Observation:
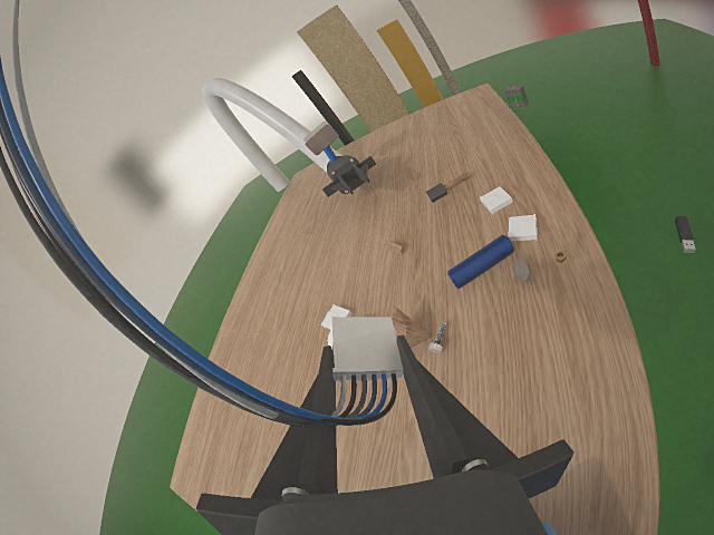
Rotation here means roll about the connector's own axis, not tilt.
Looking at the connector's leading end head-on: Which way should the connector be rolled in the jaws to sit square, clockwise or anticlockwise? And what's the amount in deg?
13 degrees clockwise
